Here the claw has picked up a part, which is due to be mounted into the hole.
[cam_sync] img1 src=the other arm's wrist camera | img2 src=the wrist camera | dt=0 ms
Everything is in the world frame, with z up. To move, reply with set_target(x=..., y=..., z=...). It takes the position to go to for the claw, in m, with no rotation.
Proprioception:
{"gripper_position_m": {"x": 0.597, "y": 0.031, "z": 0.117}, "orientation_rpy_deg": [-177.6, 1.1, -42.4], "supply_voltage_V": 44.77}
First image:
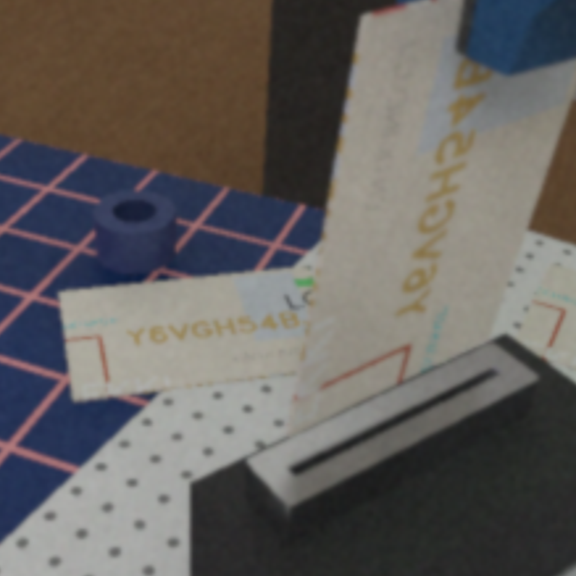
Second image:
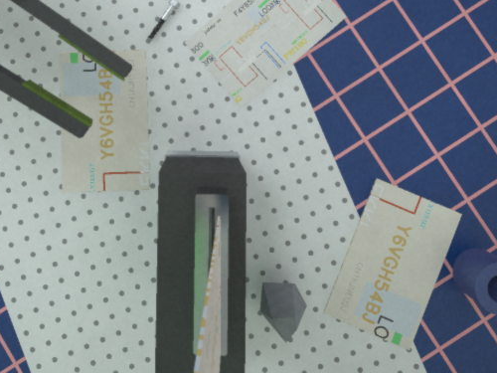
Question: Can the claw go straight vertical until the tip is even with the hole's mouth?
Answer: set_target(x=0.597, y=0.031, z=0.111)
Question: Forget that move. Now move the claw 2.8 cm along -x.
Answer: set_target(x=0.569, y=0.031, z=0.117)
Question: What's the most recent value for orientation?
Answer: [-177.6, 1.1, -42.4]
